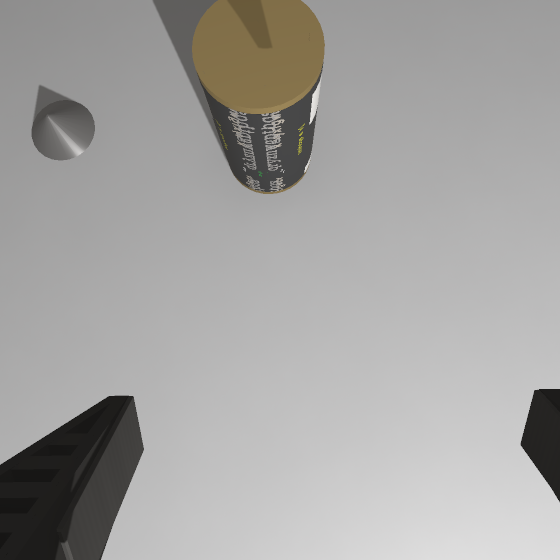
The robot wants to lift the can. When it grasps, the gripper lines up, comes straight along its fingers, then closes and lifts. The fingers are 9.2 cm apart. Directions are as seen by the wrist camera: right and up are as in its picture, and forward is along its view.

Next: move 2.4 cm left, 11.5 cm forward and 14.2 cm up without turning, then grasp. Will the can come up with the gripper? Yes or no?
Yes
